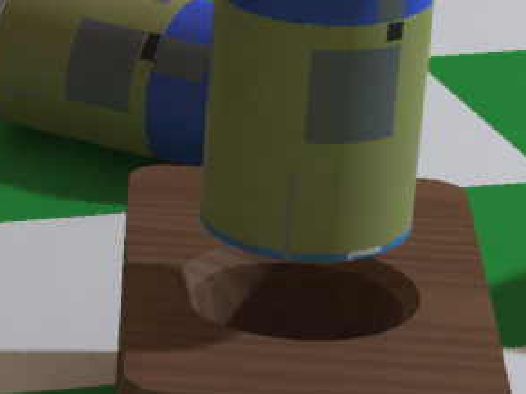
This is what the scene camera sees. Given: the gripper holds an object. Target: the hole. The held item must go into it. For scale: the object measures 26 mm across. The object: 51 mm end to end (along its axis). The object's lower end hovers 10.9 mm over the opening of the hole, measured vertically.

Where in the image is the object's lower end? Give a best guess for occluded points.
(304, 222)
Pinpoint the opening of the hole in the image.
(297, 289)
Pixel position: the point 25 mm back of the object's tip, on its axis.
(321, 27)
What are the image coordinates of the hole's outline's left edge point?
(191, 281)
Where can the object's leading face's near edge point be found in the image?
(300, 263)
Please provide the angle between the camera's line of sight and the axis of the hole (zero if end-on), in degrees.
67°
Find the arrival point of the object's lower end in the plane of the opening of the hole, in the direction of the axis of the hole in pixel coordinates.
(297, 303)
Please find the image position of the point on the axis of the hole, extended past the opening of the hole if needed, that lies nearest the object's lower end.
(305, 209)
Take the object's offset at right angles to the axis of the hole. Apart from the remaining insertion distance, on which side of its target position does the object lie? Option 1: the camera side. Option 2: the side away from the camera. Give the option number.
1
